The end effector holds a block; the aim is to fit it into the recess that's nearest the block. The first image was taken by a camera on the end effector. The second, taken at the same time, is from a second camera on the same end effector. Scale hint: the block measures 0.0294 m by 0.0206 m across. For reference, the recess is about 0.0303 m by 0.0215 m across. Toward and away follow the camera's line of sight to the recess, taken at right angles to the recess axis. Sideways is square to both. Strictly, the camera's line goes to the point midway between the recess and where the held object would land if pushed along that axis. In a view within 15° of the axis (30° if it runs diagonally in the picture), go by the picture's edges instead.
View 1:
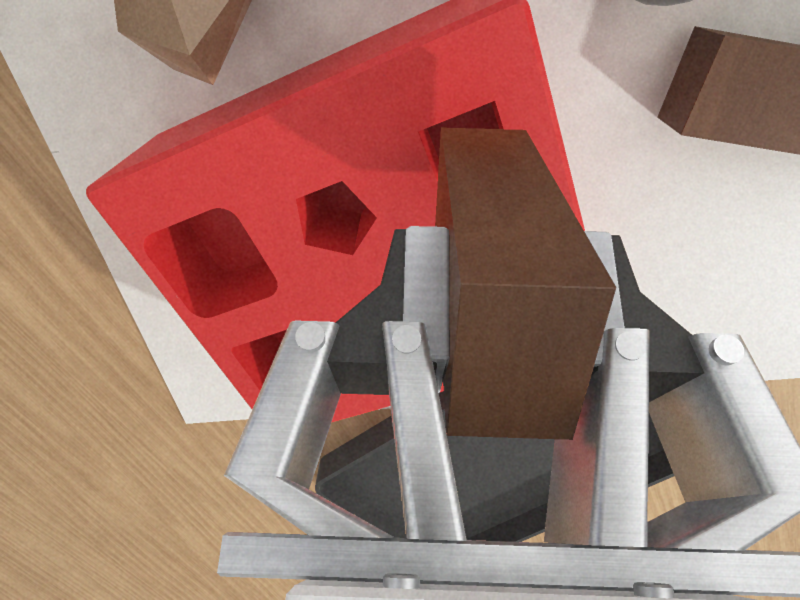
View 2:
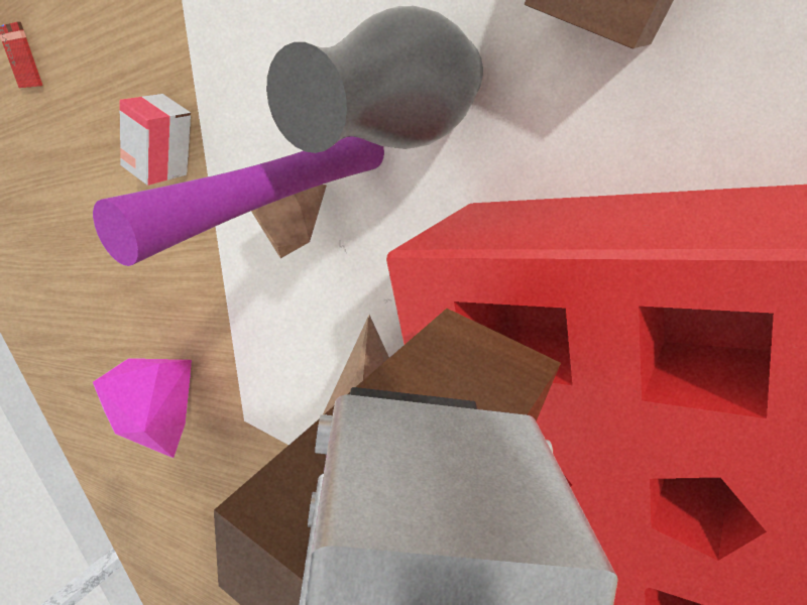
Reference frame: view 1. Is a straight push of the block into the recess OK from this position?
No. Twist the block 23.5° counterclockwise, as seen from its rear end. Then slide it straight in.
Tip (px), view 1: (477, 185)
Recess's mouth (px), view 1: (473, 167)
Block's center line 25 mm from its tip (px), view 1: (488, 229)
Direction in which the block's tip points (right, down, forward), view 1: [0.03, -0.56, 0.83]
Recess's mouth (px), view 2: (511, 342)
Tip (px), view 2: (490, 367)
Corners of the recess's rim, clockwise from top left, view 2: (453, 301), (565, 308), (572, 385), (465, 370)
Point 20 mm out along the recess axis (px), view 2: (478, 381)
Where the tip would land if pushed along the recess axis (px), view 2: (511, 342)
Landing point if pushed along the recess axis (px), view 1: (473, 168)
